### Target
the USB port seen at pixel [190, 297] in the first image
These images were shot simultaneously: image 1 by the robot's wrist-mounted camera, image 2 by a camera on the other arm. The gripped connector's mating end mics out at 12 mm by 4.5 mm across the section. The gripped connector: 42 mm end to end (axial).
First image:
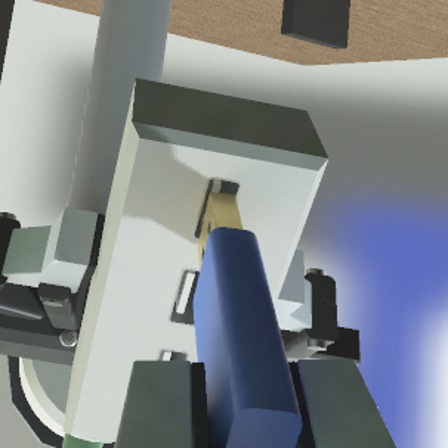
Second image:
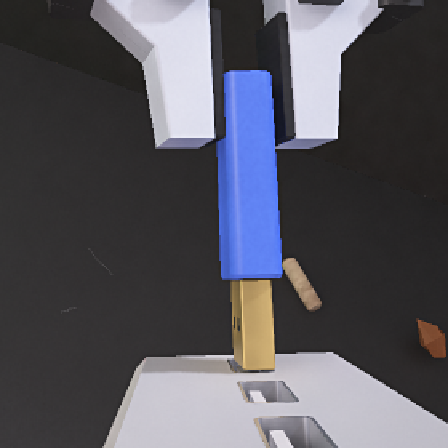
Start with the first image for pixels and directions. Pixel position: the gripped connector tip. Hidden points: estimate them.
[216, 221]
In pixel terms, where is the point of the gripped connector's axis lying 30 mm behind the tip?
[239, 369]
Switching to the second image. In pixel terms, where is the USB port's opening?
[265, 391]
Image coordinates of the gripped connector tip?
[253, 364]
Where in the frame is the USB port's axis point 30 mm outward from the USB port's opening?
[252, 142]
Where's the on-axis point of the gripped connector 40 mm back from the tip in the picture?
[242, 99]
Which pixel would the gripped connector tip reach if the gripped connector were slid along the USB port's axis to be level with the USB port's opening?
[253, 367]
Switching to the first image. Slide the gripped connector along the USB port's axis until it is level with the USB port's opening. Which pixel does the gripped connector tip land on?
[215, 220]
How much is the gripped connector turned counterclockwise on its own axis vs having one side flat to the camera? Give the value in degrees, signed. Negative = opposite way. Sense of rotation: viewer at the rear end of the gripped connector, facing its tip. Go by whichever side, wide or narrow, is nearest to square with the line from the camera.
-19
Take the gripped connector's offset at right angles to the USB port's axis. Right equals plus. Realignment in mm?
-6 mm
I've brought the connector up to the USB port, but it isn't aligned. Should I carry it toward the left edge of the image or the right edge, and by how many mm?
The left edge, 6 mm
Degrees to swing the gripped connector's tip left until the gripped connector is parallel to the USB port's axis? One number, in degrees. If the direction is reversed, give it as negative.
-1
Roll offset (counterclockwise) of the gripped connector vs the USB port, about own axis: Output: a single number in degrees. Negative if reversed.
+2
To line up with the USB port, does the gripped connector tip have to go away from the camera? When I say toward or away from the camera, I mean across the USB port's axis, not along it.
yes
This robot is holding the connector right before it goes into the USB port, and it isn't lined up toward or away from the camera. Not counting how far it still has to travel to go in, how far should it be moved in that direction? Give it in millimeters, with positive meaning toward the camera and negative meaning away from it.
-17 mm
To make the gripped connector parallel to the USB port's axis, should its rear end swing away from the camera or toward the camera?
away
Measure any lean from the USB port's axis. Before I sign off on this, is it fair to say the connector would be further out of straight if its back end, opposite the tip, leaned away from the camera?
No
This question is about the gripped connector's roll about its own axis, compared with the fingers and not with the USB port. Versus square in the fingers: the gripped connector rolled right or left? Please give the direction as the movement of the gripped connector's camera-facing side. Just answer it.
right
